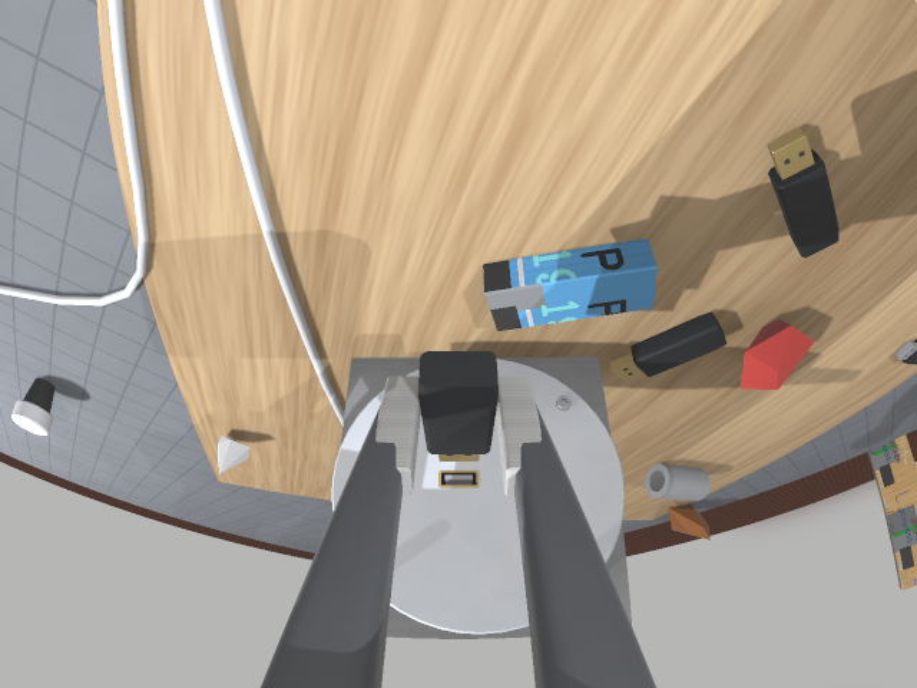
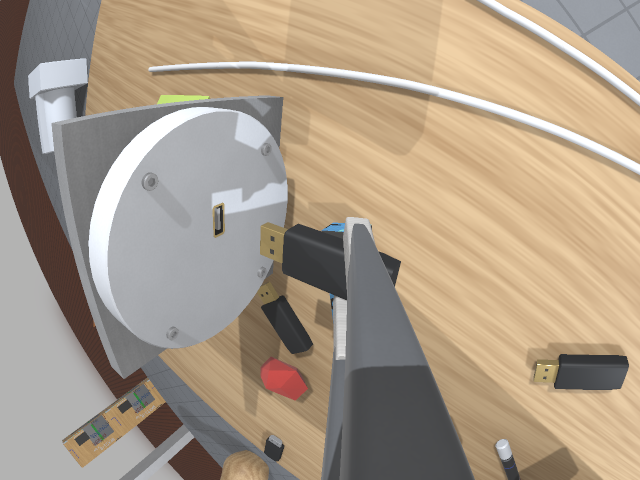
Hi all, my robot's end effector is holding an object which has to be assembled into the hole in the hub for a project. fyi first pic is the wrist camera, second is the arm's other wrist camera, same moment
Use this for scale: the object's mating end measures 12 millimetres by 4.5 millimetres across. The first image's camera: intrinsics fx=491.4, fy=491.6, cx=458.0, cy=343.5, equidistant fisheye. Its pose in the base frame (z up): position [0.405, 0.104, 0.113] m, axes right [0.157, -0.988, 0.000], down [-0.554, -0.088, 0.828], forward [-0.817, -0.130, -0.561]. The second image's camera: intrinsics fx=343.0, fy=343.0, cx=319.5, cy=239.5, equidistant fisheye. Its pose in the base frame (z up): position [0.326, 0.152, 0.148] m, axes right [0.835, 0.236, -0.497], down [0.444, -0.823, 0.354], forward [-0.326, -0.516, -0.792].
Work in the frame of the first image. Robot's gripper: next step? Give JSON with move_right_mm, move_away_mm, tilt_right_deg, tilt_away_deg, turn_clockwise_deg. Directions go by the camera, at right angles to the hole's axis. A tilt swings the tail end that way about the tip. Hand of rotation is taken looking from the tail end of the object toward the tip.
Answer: {"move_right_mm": 0.0, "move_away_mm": 0.0, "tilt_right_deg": 0, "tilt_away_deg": 0, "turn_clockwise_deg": 0}
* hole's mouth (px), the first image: (458, 479)
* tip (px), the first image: (459, 454)
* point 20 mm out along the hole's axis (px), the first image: (458, 458)
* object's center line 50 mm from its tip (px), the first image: (458, 369)
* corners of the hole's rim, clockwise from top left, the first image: (441, 472), (476, 472), (476, 485), (441, 485)
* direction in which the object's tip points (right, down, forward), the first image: [0.00, 0.56, 0.83]
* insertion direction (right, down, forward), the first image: [0.00, 0.56, 0.83]
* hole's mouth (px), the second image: (218, 220)
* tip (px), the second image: (263, 238)
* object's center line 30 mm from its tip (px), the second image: (334, 265)
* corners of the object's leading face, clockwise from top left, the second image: (260, 225), (267, 221), (266, 250), (259, 254)
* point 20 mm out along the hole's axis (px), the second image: (256, 235)
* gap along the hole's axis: 24 mm
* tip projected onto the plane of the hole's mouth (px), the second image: (218, 220)
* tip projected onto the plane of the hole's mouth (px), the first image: (459, 479)
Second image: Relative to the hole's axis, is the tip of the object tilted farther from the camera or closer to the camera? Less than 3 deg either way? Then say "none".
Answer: none
